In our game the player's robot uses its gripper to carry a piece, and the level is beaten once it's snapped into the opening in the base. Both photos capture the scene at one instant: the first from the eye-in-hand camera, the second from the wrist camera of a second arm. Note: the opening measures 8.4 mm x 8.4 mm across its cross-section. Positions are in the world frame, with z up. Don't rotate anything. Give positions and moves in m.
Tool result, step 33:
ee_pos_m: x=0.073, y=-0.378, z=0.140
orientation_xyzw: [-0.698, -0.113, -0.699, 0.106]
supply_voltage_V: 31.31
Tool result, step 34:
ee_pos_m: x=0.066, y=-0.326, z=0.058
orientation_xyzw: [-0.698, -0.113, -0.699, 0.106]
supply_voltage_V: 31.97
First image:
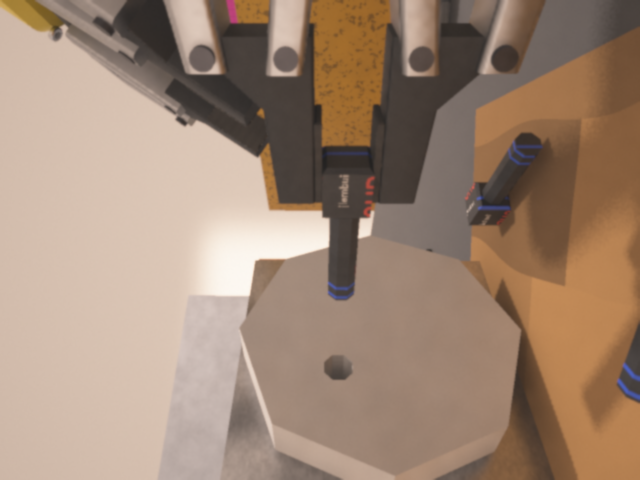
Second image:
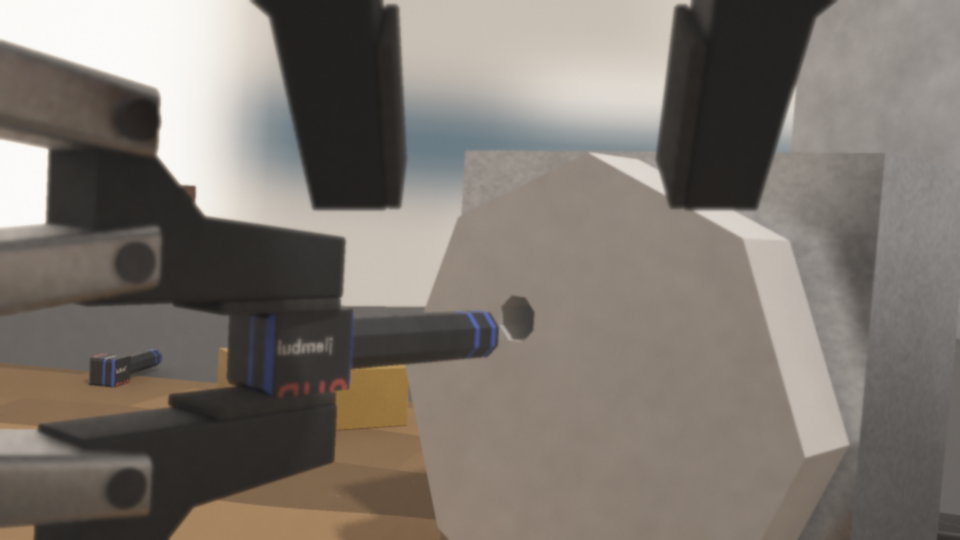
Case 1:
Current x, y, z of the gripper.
x=0.066, y=-0.326, z=0.058
